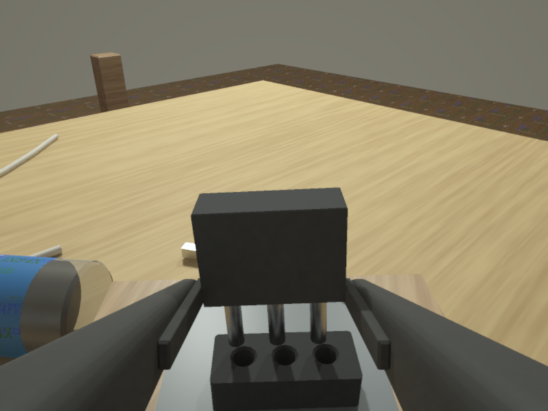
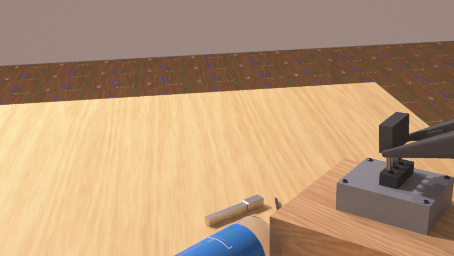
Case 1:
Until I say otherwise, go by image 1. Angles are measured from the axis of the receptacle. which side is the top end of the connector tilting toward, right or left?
left
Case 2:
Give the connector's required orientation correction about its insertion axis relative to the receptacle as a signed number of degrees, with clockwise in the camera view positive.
-2°
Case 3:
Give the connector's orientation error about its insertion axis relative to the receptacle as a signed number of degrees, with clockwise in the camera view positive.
2°
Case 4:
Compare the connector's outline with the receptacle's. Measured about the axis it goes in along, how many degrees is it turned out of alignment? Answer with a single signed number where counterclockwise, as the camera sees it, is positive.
-2 degrees
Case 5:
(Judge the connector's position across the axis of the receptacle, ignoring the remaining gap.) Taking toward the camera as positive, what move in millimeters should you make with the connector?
2.3 mm
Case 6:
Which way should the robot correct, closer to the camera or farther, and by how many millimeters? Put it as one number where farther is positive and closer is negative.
-2.3 mm
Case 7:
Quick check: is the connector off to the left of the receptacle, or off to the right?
It's off to the left.
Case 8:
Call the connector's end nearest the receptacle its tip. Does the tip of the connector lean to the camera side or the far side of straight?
It leans to the camera side, by 3°.
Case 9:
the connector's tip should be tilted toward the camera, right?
no
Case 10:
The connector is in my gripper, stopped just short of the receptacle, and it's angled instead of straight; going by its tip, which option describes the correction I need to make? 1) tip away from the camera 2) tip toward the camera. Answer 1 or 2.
1
